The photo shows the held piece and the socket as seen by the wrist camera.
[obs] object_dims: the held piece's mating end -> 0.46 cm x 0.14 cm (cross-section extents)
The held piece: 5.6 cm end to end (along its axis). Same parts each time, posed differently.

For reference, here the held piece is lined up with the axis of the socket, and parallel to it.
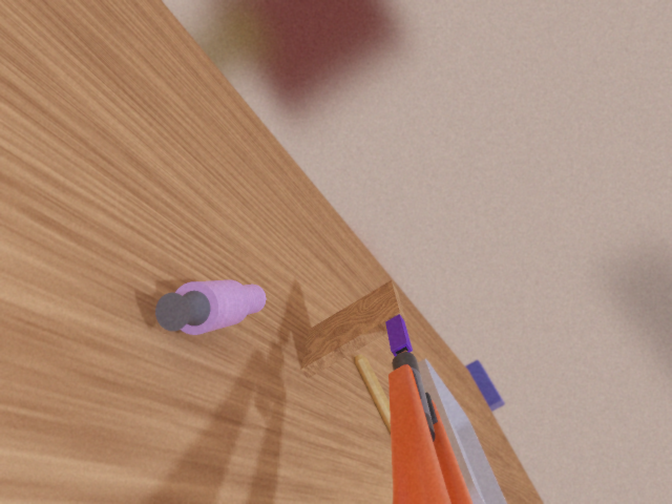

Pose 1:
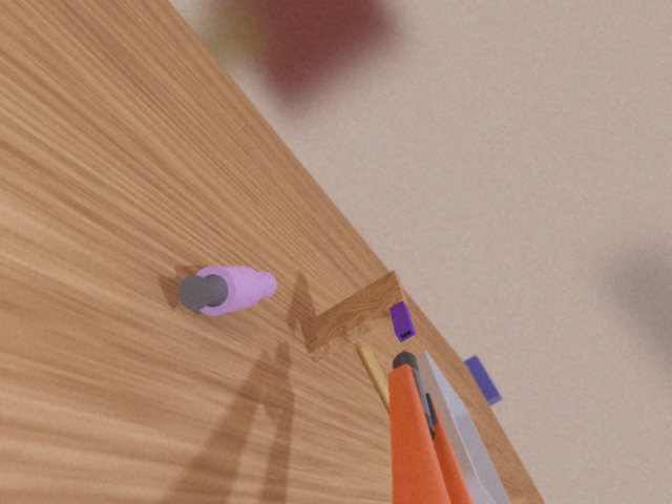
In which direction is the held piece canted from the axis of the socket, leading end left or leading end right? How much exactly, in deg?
0°
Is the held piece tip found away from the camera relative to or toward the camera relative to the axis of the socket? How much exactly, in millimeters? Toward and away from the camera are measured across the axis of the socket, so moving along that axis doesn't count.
1.2 mm away
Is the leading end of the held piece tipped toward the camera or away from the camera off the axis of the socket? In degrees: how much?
0°
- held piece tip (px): (402, 353)

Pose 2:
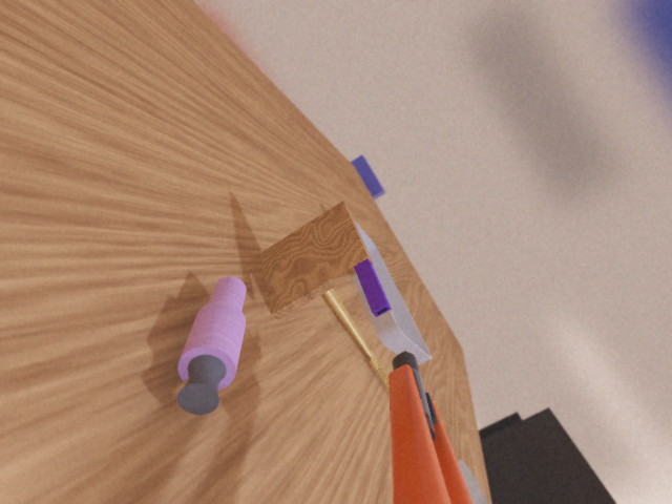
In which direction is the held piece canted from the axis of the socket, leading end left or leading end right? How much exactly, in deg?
5° right
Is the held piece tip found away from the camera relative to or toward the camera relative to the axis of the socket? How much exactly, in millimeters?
3.0 mm away
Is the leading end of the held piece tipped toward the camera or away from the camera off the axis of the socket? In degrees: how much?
32° away
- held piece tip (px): (402, 353)

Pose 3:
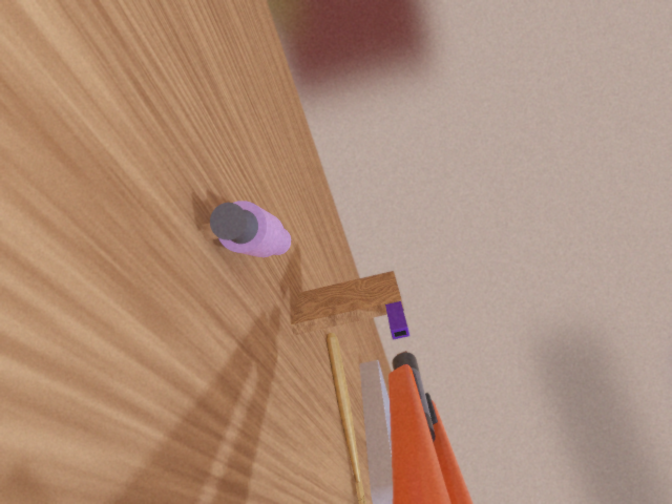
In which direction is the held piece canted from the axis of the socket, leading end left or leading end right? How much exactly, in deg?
0°
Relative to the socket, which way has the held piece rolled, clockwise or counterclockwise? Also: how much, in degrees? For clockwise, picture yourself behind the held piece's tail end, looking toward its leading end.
9° counterclockwise
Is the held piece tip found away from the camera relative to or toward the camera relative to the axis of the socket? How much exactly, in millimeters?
3.8 mm away
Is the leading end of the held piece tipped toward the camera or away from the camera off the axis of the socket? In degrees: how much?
0°
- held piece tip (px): (402, 353)

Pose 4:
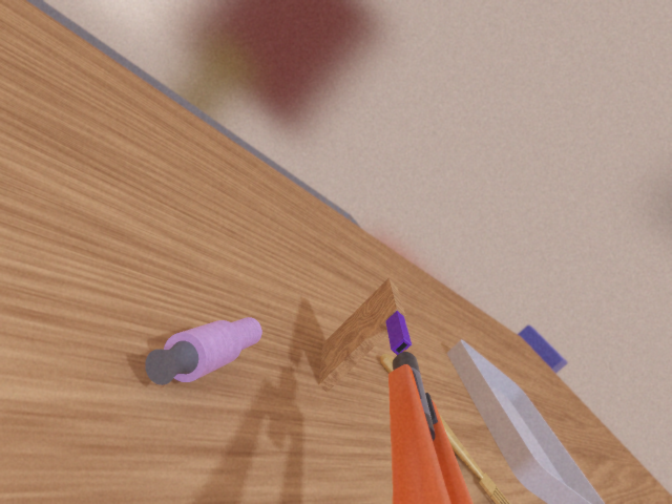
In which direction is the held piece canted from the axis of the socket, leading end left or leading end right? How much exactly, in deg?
0°
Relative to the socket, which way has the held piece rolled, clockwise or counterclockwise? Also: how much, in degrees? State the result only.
0°
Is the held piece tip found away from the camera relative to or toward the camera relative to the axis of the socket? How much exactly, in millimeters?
0.1 mm away
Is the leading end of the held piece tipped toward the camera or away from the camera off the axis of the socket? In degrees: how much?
0°
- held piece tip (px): (402, 353)
